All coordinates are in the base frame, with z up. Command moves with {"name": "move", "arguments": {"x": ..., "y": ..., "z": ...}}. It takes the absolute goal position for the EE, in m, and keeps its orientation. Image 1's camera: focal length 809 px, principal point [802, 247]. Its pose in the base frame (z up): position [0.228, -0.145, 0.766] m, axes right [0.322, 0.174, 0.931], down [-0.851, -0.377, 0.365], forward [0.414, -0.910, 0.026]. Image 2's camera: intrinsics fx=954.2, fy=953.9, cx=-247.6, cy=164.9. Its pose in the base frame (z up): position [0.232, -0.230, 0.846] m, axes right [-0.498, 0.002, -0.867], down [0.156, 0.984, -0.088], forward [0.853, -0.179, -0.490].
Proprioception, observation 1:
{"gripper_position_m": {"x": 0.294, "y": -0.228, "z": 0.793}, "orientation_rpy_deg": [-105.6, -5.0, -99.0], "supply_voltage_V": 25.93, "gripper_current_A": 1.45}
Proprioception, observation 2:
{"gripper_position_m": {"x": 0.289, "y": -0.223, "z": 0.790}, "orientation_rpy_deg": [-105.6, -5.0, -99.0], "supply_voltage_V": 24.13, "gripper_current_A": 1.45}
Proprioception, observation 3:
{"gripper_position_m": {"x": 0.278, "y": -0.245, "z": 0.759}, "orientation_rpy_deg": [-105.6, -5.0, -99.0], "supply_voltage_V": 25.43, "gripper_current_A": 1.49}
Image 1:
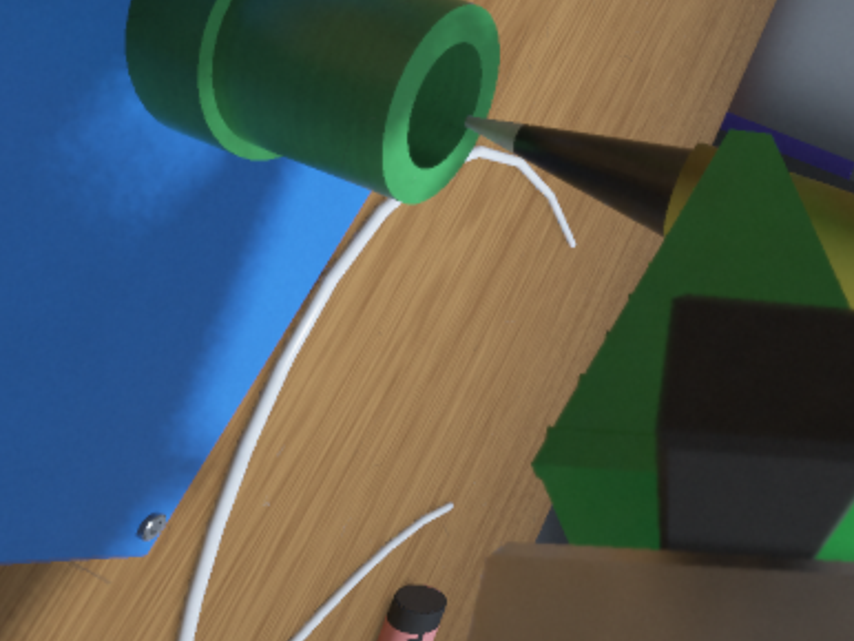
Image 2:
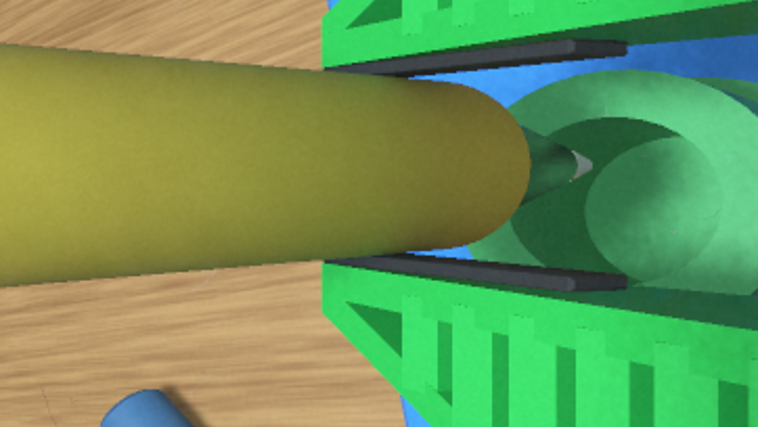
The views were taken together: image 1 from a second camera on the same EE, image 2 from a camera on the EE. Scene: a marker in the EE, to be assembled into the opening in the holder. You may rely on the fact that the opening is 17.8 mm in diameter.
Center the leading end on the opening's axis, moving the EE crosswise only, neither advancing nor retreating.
{"name": "move", "arguments": {"x": 0.277, "y": -0.241, "z": 0.759}}
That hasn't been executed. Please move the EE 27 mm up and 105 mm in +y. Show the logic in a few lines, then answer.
Now at {"x": 0.278, "y": -0.245, "z": 0.759}
Move by {"x": 0.000, "y": 0.105, "z": 0.027}
x: 0.278 + 0.000 = 0.278
y: -0.245 + 0.105 = -0.140
z: 0.759 + 0.027 = 0.786
Answer: {"name": "move", "arguments": {"x": 0.278, "y": -0.140, "z": 0.786}}
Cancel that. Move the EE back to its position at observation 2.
{"name": "move", "arguments": {"x": 0.289, "y": -0.223, "z": 0.790}}
